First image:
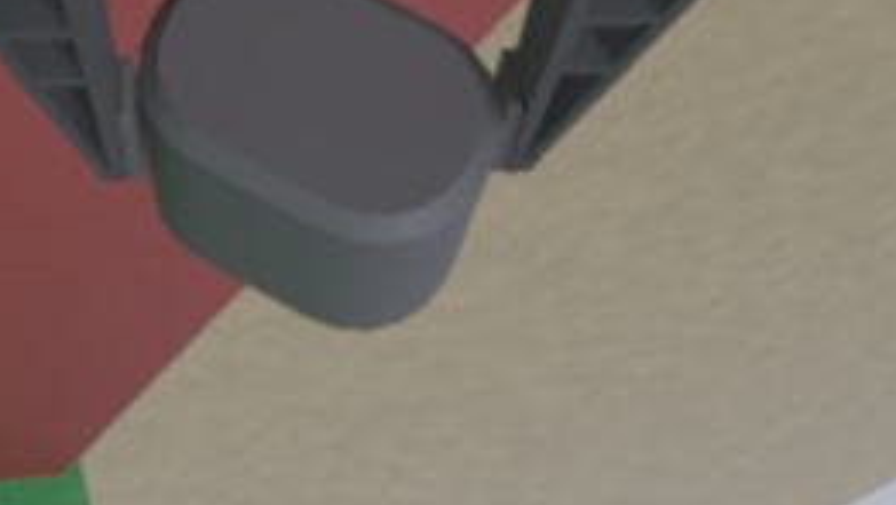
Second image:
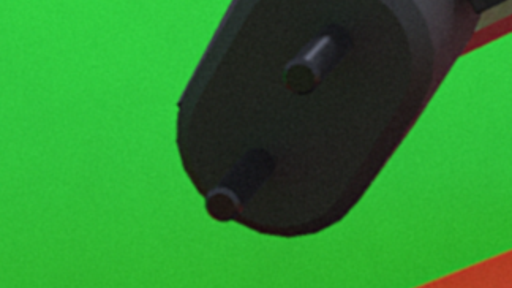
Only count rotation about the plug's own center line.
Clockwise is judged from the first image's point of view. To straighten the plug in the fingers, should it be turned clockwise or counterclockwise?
Counterclockwise
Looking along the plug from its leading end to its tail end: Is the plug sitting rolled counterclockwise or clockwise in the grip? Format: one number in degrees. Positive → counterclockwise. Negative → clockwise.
31
